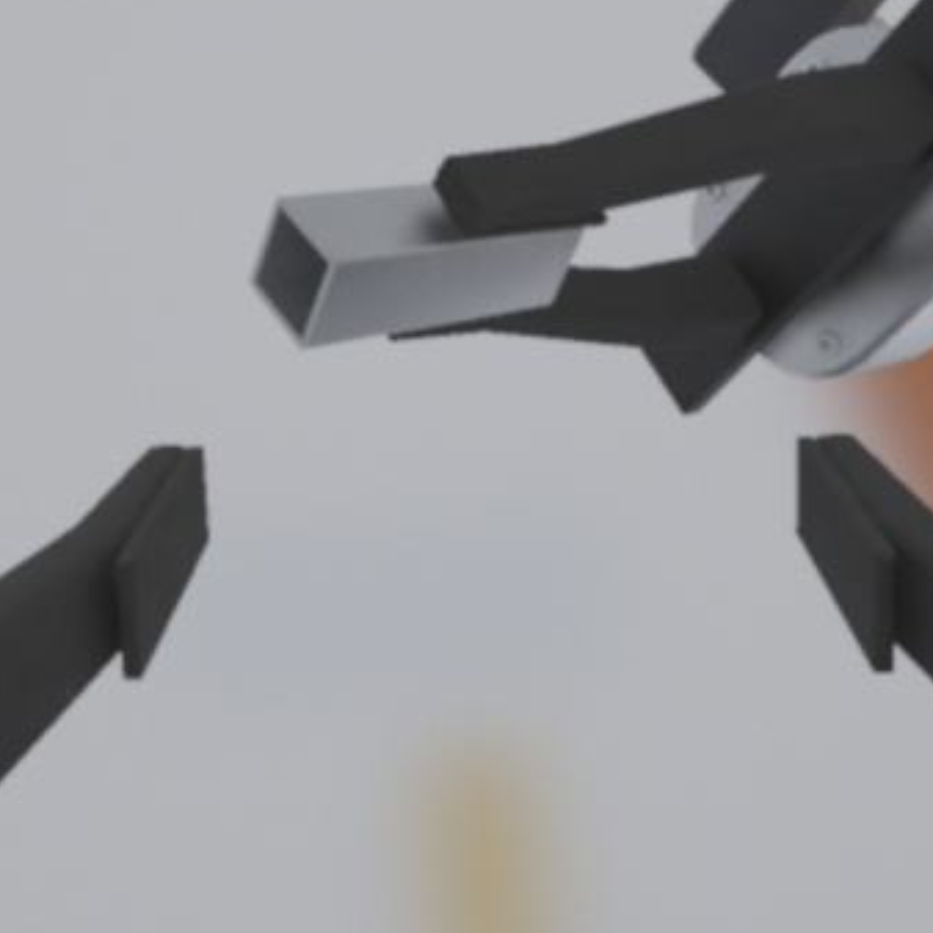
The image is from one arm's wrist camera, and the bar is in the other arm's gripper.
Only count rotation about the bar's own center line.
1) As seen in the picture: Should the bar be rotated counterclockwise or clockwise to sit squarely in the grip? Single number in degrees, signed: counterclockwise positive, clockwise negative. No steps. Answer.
-13.7

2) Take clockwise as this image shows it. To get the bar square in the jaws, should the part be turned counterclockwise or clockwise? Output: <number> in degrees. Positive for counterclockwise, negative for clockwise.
-13.7

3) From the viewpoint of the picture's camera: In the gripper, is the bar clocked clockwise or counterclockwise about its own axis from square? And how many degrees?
counterclockwise, 13.7°

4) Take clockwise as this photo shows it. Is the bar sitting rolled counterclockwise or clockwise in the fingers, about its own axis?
counterclockwise
